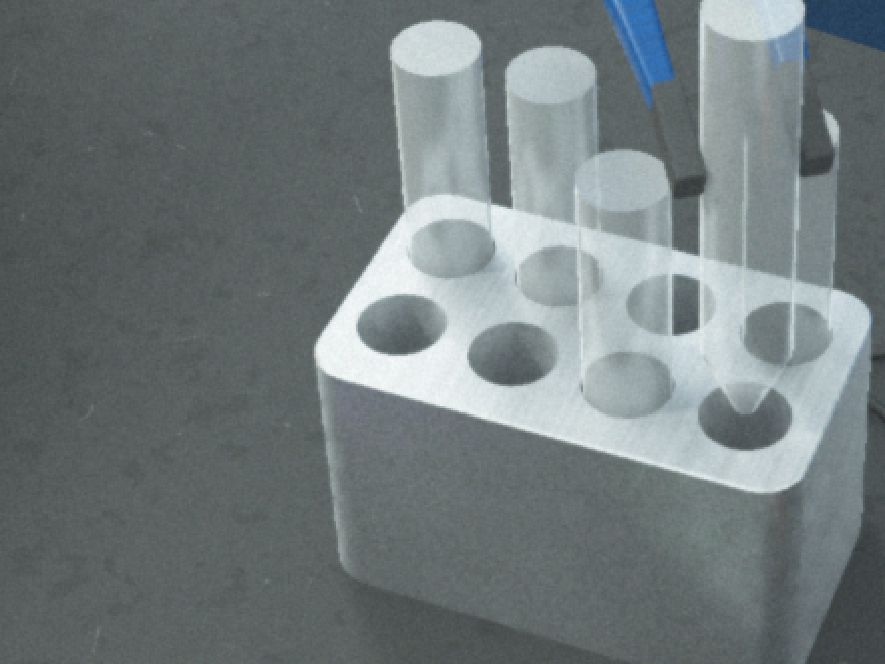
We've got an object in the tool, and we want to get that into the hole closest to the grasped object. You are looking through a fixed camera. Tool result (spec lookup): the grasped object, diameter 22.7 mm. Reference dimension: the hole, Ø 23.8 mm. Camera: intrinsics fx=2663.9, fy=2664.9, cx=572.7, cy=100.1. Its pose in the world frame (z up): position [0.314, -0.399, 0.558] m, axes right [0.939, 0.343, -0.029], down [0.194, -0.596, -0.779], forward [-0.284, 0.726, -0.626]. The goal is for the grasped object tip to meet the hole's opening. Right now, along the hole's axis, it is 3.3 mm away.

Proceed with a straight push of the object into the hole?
Yes. It's lined up and straight, so push it straight in.
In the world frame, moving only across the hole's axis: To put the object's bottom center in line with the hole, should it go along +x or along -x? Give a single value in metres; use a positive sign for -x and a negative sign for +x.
-0.0001
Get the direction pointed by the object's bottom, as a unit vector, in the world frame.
[0.00, 0.00, -1.00]
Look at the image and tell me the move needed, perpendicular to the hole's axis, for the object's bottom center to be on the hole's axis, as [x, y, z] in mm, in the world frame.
[0.1, 0.0, 0.0]
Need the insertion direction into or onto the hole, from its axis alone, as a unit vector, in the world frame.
[0.00, 0.00, -1.00]
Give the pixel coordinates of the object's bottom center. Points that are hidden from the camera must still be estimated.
(745, 406)
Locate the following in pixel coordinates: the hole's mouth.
(745, 415)
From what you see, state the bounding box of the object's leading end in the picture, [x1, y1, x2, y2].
[734, 398, 756, 414]
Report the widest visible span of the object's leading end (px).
23
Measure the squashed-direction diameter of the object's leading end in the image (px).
16
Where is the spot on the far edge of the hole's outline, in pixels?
(746, 382)
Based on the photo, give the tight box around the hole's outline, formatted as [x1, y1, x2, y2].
[697, 382, 793, 450]
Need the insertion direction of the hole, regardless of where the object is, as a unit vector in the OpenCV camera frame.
[0.03, 0.78, 0.63]
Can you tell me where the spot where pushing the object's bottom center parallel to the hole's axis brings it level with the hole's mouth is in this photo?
(745, 415)
